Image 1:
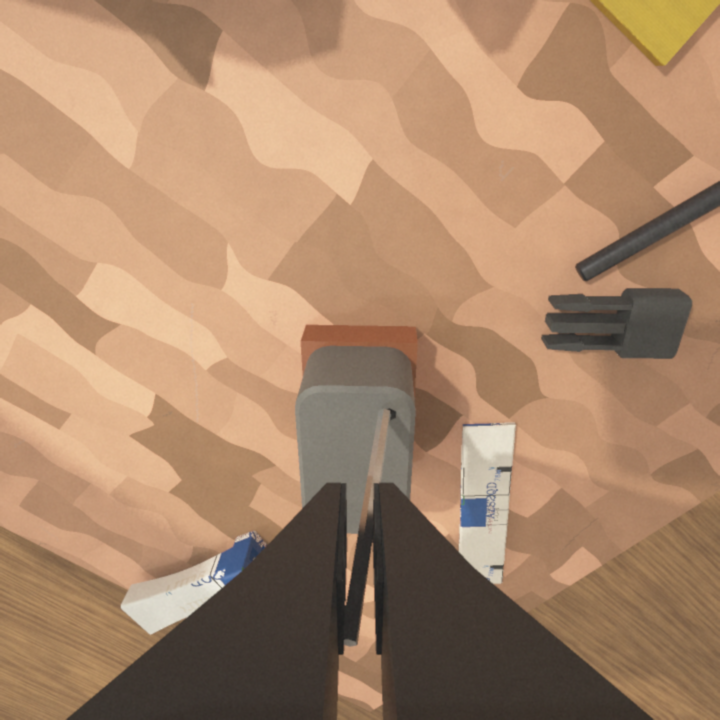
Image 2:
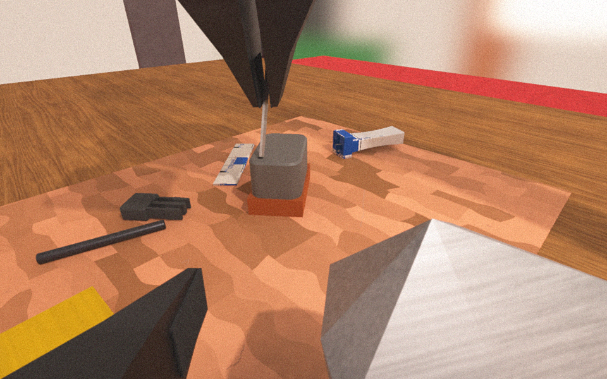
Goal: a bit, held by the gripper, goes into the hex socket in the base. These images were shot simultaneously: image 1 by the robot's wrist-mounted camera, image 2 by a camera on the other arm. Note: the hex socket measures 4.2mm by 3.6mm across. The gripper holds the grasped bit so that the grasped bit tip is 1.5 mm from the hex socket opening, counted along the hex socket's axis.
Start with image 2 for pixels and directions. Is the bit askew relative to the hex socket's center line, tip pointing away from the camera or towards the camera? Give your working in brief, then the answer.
Tip at (261, 156)
30 mm back along its center line: (265, 106)
If it were straight, that would be at (258, 108)
The difference has a component of 2.0 px away from the camera
At about 0.47 px/mm, that's 2.0 / 0.47 = 4.3 mm
Its back end leans asin(4.3 / 30) = 8° that way, so its tip points towards the camera
Answer: towards
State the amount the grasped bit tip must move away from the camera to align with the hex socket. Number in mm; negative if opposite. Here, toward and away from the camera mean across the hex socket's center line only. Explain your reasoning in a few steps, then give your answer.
Image 2: tip at (261, 156), hex socket at (260, 157)
Image 1: tip at (384, 412), hex socket at (389, 414)
Let g be the gap along the axis, d the offset away from image 2's camera, and s the offset to the right in image 2
s ≈ 0.9 mm
In image 2 it looks 0.6 mm out along the axis: 0.92 g + 0.4 d = 0.6
In image 1 it looks -0.5 mm out along the axis: 0.56 g + 0.81 d + 0.17 s = -0.5
Solving: g = 1.4 mm, d = -1.8 mm
Answer: 1.8
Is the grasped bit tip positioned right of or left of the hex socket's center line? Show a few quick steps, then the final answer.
Tip at (261, 156), hex socket at (260, 157)
Gap along the axis ≈ 1.5 mm
Pushed straight in, it lands at (261, 158)
Its miss has a component of 1.5 px right
Scale that way ≈ 1.63 px/mm
Offset = 1.5 / 1.63 = 0.9 mm
Answer: right
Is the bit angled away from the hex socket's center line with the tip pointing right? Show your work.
Tip at (261, 156)
30 mm back along its center line: (265, 106)
If it were straight, that would be at (258, 108)
The difference has a component of 7.4 px right
At about 1.74 px/mm, that's 7.4 / 1.74 = 4.3 mm
Its back end leans asin(4.3 / 30) = 8° that way, so its tip points left
Answer: no
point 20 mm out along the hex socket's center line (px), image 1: (390, 462)
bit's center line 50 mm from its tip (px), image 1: (356, 595)
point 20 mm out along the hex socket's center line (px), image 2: (257, 126)
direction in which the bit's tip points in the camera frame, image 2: [-0.11, 0.93, 0.34]
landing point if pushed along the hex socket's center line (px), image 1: (384, 409)
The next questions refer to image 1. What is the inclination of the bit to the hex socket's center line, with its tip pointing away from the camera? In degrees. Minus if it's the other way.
-10
